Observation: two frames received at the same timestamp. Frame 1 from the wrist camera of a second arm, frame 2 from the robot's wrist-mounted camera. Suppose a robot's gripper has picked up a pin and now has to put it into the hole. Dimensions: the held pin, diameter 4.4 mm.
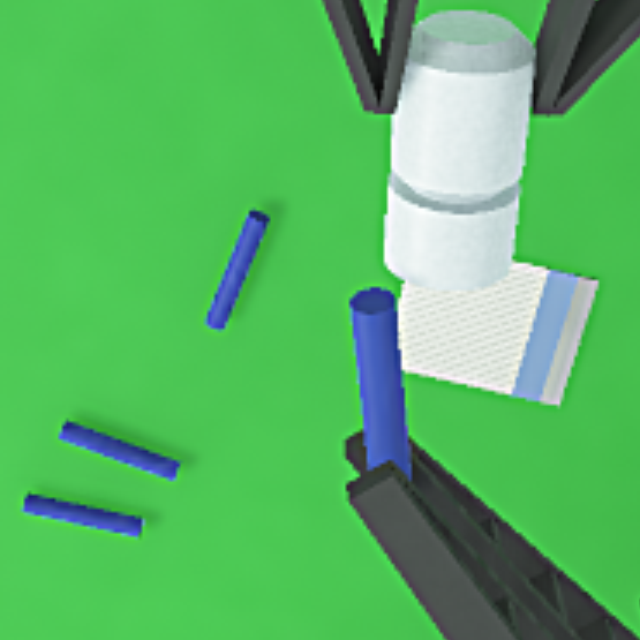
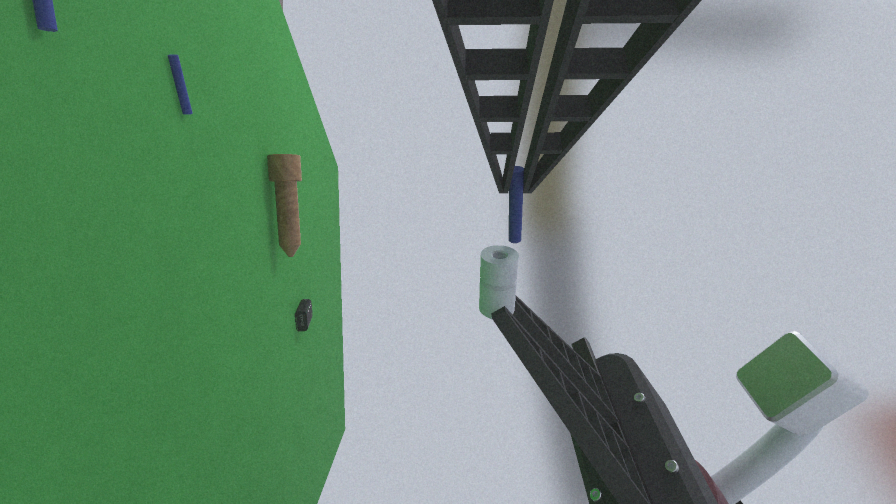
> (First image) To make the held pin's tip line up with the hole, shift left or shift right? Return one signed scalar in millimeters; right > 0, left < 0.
6.9
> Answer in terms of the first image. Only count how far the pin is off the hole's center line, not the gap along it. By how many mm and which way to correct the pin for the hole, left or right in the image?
6.9 mm right
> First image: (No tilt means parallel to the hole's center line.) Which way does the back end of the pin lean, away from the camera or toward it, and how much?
Away from the camera, 5 degrees.
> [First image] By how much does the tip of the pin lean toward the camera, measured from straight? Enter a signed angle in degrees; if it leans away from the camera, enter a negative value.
5°
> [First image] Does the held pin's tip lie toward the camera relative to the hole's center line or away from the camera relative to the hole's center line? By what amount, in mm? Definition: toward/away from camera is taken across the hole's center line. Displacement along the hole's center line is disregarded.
6.7 mm toward
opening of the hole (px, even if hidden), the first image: (447, 258)
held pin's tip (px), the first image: (372, 300)
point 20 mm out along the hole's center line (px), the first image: (432, 424)
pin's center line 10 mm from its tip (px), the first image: (381, 383)
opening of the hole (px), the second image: (499, 254)
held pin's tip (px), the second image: (514, 239)
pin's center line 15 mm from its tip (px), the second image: (515, 202)
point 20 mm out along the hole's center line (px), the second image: (502, 198)
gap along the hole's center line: 1.5 mm
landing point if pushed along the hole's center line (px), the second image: (514, 243)
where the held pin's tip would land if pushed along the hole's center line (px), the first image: (373, 287)
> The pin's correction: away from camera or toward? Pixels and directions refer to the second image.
Toward the camera.
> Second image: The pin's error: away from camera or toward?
Away from the camera.
